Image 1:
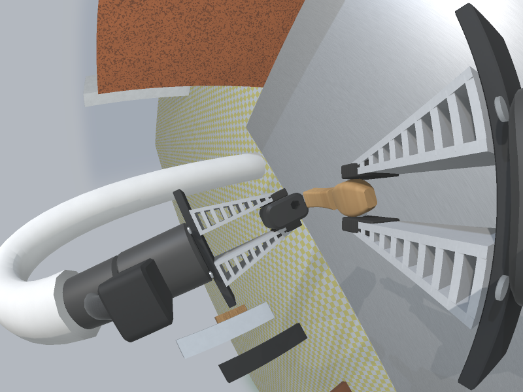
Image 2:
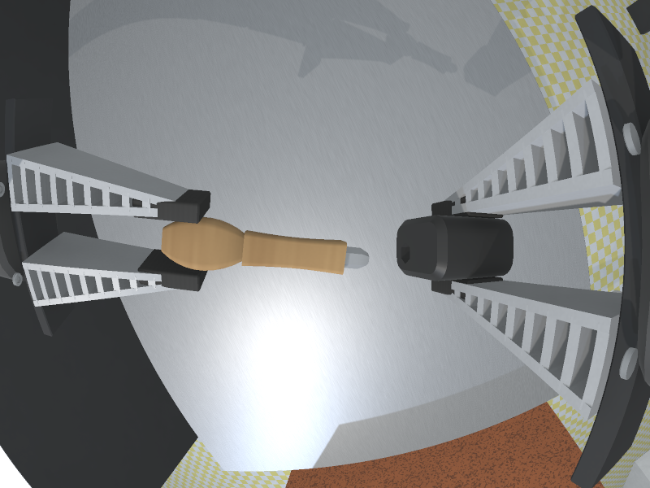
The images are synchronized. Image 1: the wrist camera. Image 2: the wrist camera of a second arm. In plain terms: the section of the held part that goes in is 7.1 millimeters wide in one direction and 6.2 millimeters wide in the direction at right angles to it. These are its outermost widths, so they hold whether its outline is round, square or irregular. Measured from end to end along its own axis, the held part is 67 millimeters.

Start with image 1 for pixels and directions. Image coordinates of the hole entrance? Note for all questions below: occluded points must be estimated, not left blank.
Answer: (295, 204)
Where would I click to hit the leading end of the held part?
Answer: (306, 197)
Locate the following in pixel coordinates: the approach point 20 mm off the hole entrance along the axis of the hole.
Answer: (305, 202)
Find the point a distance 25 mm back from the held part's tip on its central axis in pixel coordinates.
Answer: (323, 197)
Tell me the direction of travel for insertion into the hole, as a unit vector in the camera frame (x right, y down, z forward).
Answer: [-0.18, 0.09, 0.98]
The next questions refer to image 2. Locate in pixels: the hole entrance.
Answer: (405, 252)
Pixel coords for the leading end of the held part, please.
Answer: (367, 259)
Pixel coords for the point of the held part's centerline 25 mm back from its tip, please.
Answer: (292, 252)
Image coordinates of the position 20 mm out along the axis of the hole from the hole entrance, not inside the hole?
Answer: (348, 253)
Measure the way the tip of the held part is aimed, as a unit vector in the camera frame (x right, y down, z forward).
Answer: [0.97, 0.10, 0.20]
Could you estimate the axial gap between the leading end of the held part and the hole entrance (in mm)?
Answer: 11.9 mm
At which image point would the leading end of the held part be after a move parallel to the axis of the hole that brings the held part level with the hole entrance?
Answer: (398, 258)
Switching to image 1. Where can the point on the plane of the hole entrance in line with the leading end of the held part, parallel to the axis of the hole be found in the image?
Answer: (300, 199)
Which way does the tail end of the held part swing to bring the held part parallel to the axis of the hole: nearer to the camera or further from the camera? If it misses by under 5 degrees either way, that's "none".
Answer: none
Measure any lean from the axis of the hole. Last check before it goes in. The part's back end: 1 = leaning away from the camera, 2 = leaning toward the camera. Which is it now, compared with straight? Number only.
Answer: 1
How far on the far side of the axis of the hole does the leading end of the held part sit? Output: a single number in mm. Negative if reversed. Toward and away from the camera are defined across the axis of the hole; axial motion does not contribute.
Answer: 4.3
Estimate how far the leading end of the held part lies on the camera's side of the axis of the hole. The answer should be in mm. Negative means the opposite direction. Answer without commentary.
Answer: -4.3
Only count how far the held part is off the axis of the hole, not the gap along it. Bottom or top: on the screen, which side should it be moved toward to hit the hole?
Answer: bottom
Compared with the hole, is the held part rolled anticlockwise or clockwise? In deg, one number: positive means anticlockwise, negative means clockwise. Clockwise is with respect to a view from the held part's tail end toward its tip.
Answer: -6
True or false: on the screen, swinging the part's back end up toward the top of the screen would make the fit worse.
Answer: False
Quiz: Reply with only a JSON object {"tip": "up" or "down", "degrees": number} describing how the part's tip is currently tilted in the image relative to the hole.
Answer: {"tip": "up", "degrees": 5}
